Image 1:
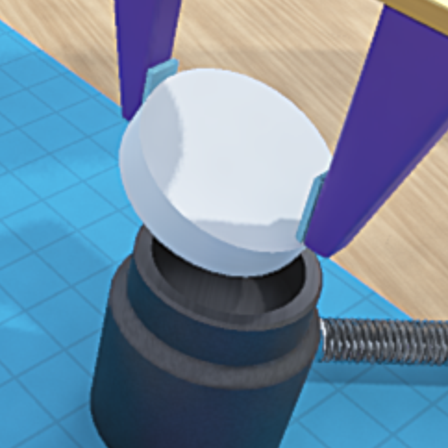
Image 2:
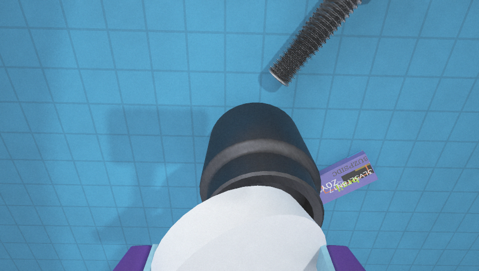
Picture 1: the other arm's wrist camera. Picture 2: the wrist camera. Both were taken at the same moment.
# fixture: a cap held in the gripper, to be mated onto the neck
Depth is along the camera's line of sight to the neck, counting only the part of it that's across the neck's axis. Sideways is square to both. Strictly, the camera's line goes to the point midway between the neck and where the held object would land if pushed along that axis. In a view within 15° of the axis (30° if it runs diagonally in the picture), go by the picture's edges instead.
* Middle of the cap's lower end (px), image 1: (216, 182)
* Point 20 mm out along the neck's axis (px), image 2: (268, 263)
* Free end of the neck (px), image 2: (263, 222)
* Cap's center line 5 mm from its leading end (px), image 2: (240, 262)
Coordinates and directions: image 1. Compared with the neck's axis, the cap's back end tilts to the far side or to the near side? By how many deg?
11.7° to the near side
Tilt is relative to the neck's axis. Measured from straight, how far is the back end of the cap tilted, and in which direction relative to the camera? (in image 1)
11.7°, toward the camera
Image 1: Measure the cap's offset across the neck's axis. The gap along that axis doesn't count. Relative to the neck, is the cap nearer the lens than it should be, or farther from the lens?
Farther
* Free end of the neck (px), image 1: (228, 257)
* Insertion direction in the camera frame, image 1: [-0.04, 0.77, 0.64]
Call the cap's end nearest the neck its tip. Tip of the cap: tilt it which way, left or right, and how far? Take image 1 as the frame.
18.5° to the right
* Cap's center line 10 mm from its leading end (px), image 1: (232, 164)
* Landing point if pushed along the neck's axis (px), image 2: (235, 216)
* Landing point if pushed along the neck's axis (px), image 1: (204, 228)
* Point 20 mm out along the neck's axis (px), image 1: (243, 205)
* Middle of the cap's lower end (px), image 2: (235, 251)
